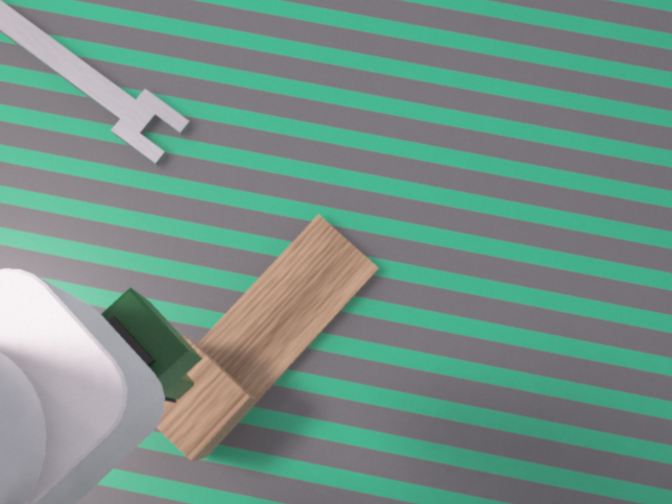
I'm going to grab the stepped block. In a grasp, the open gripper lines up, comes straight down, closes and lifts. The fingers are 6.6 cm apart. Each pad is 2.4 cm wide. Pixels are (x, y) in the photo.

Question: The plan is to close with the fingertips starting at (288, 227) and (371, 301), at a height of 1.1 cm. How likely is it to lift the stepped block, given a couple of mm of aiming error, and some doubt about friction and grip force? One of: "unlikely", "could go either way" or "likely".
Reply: could go either way
